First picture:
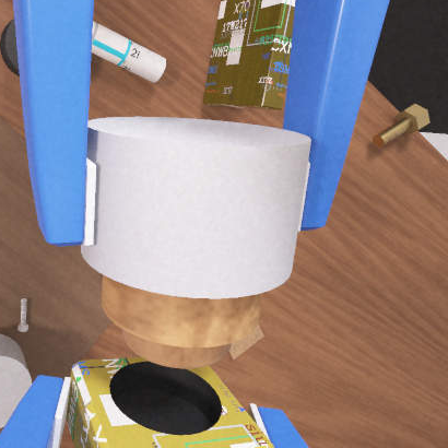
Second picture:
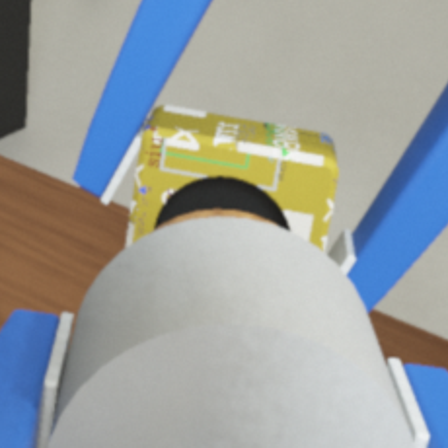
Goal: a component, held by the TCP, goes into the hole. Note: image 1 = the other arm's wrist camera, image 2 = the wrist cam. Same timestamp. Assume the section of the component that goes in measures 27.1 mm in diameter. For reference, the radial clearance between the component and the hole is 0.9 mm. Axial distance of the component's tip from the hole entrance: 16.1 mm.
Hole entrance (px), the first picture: (165, 394)
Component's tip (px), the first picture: (176, 337)
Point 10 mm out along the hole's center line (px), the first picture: (172, 359)
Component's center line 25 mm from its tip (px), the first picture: (184, 242)
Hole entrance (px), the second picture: (222, 241)
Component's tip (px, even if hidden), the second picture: (217, 281)
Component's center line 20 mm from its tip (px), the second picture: (221, 346)
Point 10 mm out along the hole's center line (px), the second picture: (219, 265)
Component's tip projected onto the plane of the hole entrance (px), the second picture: (222, 241)
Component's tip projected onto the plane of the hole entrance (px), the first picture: (165, 394)

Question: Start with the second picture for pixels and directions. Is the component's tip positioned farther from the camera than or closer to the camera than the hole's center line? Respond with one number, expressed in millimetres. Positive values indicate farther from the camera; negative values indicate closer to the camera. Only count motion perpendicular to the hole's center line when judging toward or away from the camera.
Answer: 0.0

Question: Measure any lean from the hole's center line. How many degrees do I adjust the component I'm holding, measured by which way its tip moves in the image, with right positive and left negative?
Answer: 6°

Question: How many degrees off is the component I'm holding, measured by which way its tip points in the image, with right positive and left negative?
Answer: -6°

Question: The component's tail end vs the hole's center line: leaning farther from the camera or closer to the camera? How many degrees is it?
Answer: 0 degrees

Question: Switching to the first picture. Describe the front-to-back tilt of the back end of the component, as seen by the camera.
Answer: Leaning toward the camera
